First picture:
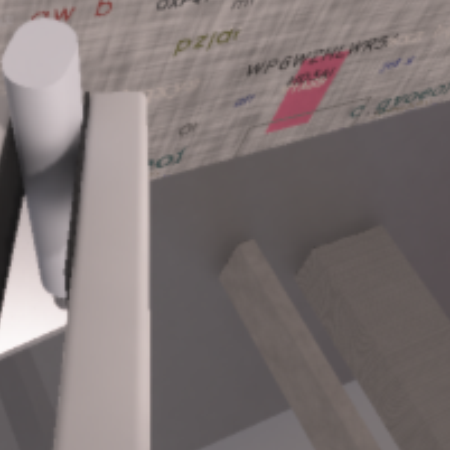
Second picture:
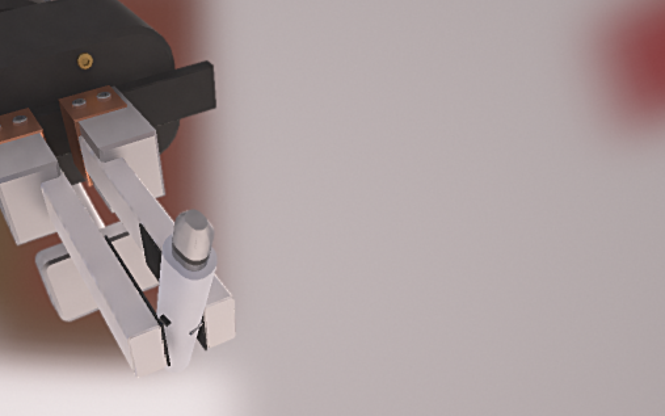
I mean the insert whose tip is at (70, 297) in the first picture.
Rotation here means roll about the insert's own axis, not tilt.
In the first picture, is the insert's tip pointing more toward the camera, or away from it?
away
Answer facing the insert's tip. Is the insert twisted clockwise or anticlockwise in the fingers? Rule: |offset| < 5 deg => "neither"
anticlockwise
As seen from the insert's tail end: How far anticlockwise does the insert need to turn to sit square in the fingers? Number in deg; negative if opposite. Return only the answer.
19.8
